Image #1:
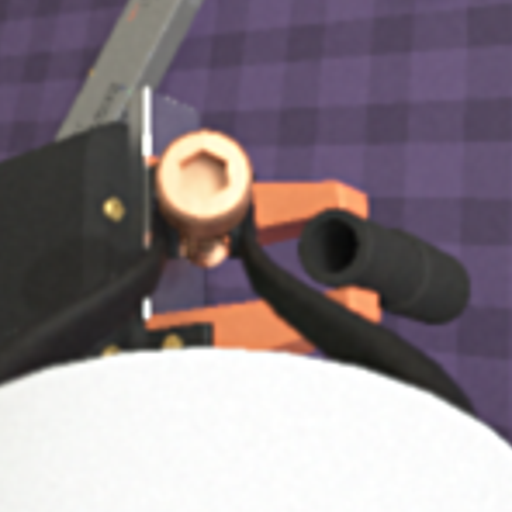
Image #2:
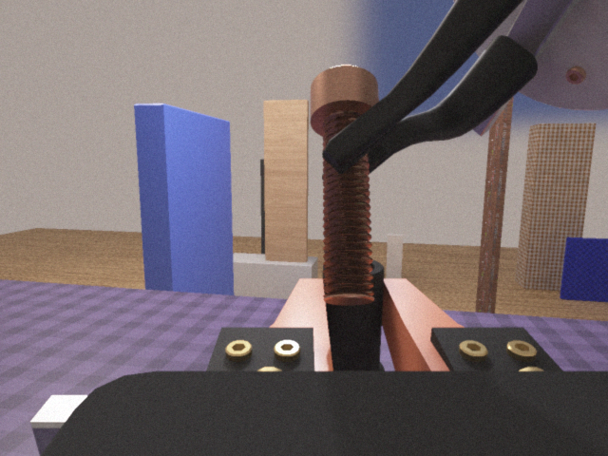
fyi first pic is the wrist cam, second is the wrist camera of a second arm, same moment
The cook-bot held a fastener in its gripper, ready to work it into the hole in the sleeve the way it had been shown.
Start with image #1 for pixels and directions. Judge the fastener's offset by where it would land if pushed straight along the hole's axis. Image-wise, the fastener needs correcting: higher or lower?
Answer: Higher
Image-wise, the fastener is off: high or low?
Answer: Low
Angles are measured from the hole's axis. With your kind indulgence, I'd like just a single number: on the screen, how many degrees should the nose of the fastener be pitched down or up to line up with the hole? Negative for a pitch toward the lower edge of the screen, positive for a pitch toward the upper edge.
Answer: +13°
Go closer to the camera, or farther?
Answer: Closer.
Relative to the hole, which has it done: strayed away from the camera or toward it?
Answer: away
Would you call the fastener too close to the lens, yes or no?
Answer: No
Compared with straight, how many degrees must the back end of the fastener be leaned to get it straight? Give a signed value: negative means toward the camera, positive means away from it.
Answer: +31°
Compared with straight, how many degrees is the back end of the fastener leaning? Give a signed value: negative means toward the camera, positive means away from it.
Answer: -31°
